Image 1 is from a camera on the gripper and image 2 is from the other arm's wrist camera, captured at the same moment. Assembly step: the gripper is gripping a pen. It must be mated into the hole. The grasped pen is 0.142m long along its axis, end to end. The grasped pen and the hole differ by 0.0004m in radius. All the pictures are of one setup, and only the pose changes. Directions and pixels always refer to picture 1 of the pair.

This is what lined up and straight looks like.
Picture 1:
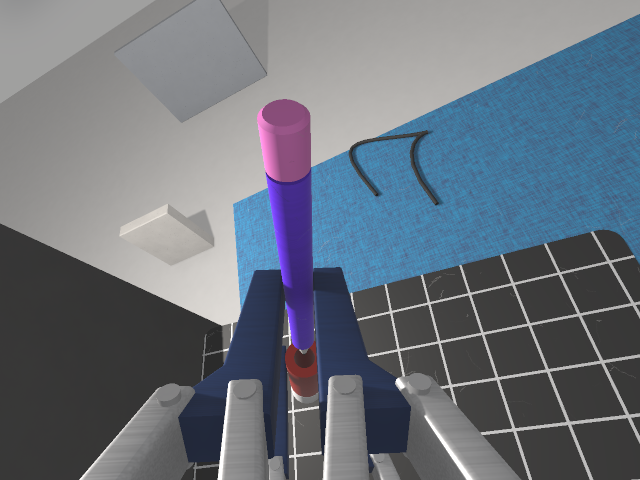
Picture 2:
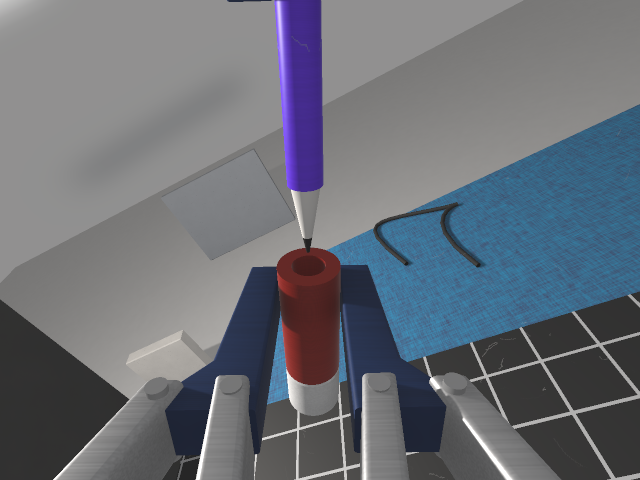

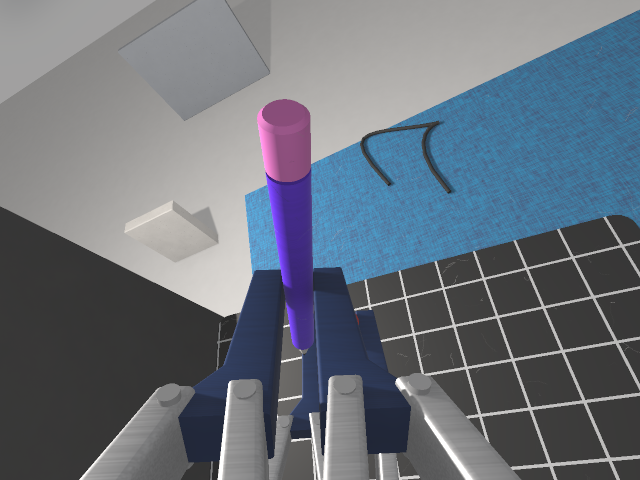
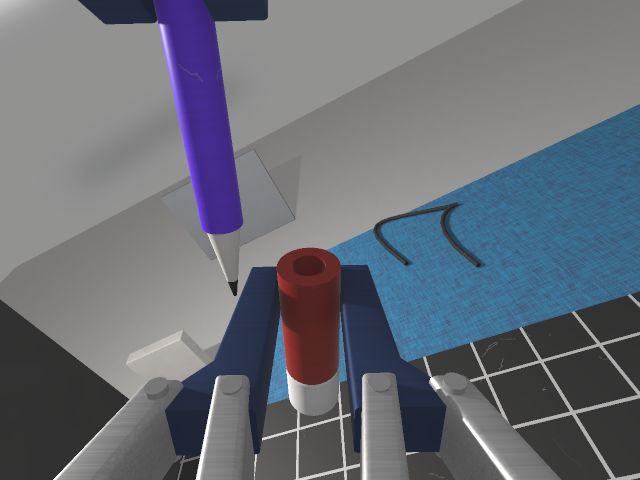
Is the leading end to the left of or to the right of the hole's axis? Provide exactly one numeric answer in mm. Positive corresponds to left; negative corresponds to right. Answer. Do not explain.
18

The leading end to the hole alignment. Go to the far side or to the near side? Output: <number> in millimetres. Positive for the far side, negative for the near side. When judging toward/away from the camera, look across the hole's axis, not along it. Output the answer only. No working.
18

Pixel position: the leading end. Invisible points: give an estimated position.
[304, 354]

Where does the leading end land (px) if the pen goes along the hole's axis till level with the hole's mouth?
[304, 355]

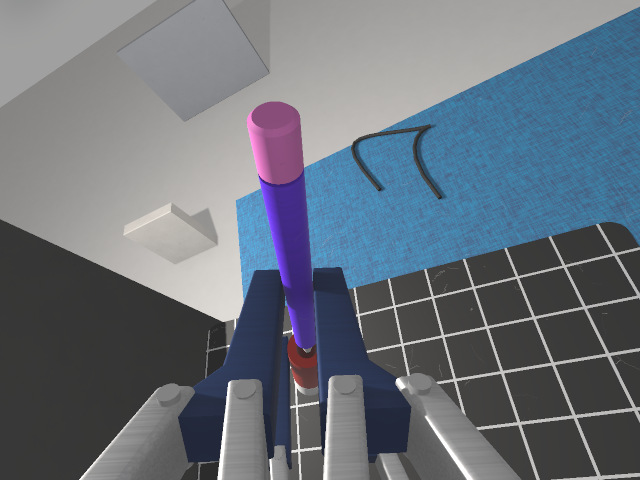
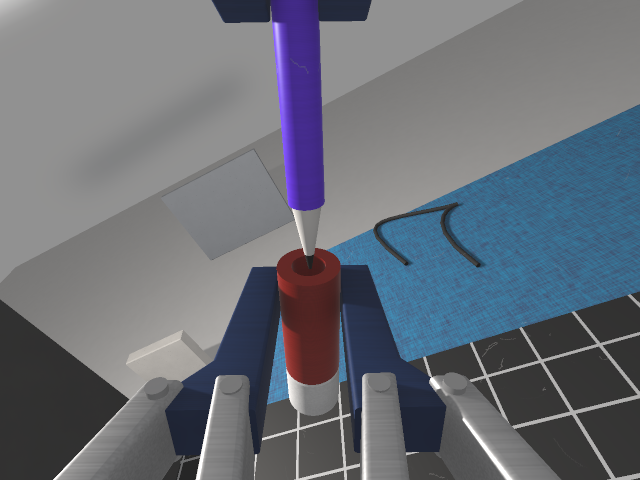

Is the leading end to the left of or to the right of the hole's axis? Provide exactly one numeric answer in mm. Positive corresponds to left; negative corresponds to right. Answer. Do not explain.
0

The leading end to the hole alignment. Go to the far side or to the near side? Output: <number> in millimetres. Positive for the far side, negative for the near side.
3

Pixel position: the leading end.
[308, 353]

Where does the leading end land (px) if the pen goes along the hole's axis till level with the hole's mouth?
[308, 353]
